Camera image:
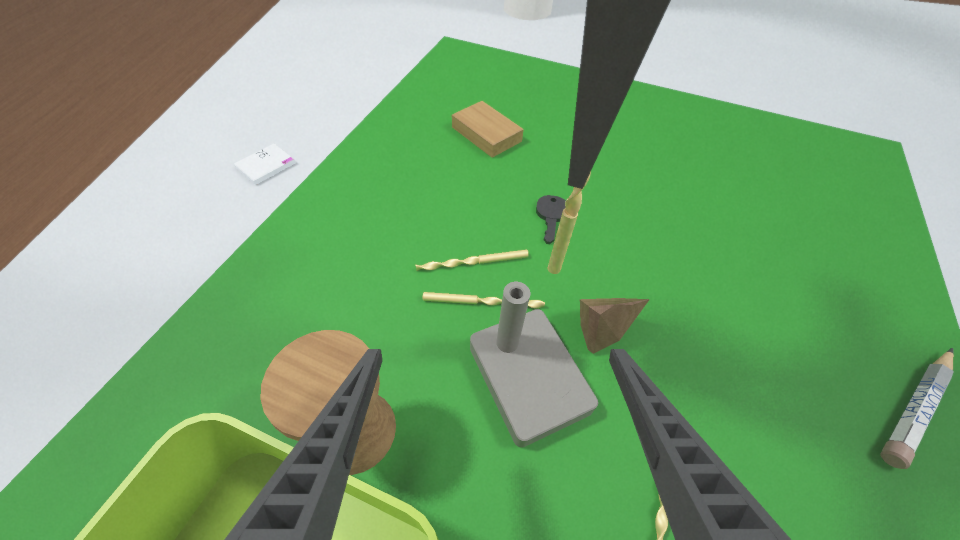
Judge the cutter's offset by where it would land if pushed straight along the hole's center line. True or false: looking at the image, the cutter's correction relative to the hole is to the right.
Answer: False
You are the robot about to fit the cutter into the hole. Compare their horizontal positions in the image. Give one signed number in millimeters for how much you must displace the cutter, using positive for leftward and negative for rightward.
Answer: +12.1 mm
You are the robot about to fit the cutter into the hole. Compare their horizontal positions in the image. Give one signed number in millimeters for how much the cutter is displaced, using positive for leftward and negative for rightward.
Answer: -12.1 mm
